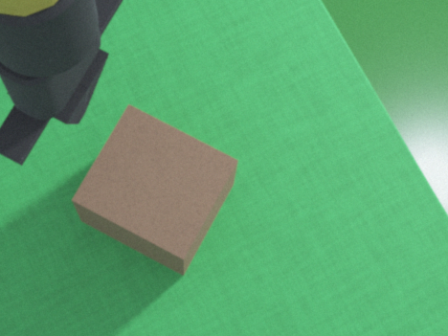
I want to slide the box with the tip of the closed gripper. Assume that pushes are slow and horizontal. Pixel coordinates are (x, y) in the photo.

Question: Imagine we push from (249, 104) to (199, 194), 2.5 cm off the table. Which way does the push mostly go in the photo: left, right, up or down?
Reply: down

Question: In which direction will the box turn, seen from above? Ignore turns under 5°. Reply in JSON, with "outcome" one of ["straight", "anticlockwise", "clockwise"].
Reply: {"outcome": "clockwise"}
